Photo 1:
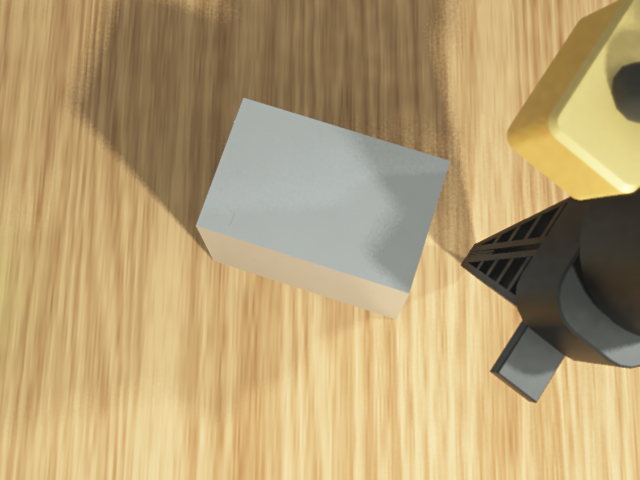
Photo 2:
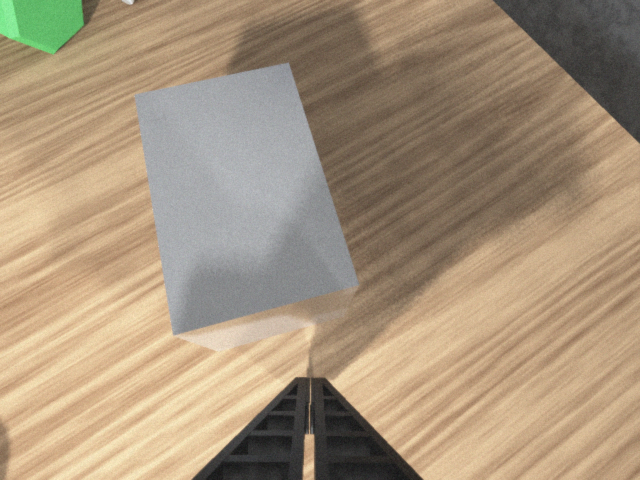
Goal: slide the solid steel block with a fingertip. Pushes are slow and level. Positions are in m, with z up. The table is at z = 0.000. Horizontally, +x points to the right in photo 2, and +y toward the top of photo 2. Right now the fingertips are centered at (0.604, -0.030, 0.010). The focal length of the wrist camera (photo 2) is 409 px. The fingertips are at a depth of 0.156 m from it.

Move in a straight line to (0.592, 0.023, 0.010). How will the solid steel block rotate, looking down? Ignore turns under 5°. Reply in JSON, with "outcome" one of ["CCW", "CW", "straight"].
{"outcome": "CCW"}
